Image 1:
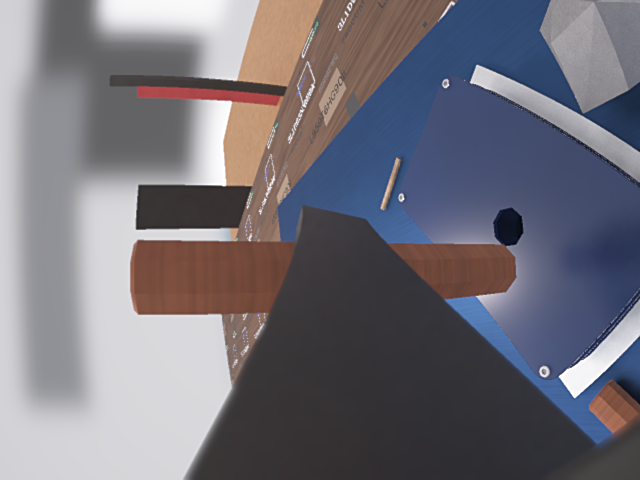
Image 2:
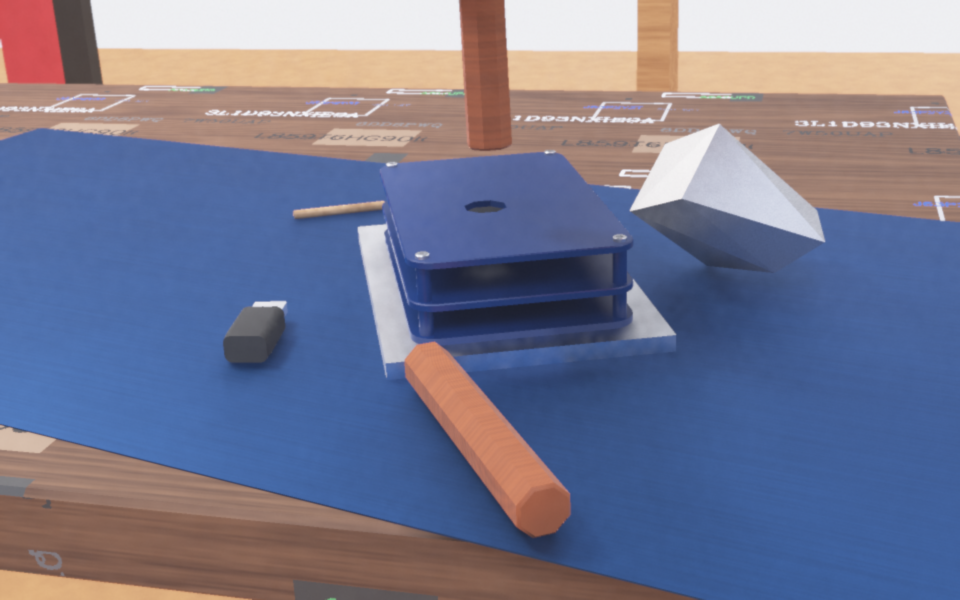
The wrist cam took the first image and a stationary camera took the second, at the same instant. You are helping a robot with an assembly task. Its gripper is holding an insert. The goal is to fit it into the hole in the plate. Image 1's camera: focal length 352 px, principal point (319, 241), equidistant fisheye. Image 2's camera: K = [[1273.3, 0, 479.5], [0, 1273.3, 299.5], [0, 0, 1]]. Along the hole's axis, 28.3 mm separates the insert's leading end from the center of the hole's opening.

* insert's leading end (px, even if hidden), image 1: (499, 268)
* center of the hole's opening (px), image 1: (507, 227)
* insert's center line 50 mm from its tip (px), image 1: (364, 274)
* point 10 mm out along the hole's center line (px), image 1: (493, 226)
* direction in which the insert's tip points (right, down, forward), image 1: [0.93, 0.01, 0.36]
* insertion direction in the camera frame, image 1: [0.91, -0.02, 0.41]
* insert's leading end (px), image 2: (489, 147)
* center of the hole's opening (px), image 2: (485, 206)
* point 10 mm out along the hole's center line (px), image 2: (484, 180)
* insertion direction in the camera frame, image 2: [0.04, 0.93, 0.36]
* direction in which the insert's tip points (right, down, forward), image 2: [0.06, 0.95, 0.31]
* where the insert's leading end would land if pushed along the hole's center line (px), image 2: (492, 223)
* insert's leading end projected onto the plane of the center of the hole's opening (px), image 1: (541, 263)
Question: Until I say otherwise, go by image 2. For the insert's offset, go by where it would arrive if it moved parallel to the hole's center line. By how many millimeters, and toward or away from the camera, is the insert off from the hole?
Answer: 21.5 mm toward the camera.
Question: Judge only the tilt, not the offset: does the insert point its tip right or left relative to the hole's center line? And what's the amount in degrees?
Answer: right, 1 degree
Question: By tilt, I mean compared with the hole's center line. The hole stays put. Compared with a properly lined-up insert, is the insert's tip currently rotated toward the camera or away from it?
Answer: The tip is rotated 3° toward the camera.
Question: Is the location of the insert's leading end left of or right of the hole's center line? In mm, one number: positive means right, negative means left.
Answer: 2.4
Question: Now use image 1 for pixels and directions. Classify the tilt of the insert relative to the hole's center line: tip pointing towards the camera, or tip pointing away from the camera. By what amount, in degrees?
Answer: towards, 3 degrees
